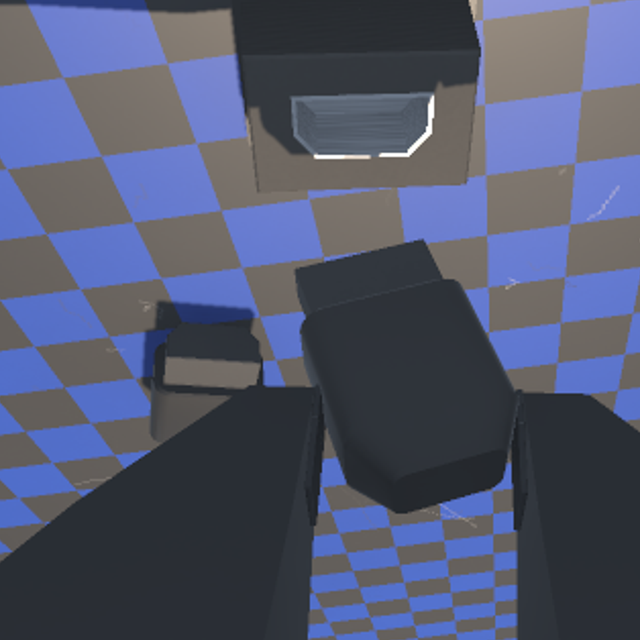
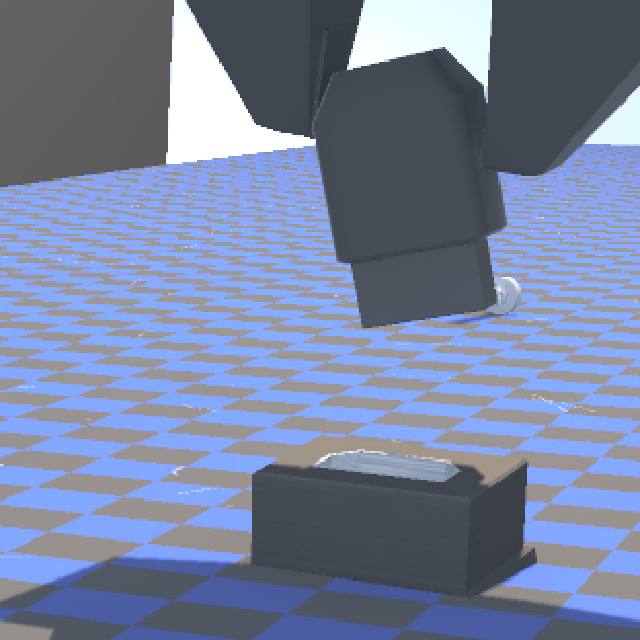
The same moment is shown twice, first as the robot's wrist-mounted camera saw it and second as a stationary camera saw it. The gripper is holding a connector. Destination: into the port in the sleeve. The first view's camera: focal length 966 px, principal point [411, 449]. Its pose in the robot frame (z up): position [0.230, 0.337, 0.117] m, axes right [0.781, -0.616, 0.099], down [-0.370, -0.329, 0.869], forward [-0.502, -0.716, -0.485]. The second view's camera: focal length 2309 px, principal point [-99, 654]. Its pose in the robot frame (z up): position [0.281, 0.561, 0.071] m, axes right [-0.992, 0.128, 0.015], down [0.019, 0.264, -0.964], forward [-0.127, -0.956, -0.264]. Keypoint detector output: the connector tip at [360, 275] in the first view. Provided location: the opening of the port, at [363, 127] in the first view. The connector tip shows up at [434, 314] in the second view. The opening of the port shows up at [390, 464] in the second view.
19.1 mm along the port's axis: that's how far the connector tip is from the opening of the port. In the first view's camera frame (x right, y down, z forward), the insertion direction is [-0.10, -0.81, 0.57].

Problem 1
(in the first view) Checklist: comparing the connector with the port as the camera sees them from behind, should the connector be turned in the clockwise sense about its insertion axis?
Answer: Yes
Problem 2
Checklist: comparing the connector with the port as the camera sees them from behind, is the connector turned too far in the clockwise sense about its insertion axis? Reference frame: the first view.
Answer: No
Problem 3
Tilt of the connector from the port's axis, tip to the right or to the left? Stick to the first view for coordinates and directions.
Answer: left
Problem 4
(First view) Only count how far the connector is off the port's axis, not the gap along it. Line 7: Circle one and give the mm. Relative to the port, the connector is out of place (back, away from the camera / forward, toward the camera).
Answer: Back, away from the camera, 9.1 mm
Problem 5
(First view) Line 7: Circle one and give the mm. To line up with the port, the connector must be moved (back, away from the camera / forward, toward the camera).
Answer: Forward, toward the camera, 9.1 mm
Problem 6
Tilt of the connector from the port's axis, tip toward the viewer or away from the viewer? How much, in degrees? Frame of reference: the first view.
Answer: toward, 1 degree
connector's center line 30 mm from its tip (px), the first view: [436, 452]
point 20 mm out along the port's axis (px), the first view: [375, 226]
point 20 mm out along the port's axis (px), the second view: [395, 319]
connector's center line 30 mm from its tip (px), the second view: [394, 93]
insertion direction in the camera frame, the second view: [0.04, 0.94, 0.34]
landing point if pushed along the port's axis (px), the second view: [428, 450]
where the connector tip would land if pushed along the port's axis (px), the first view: [350, 181]
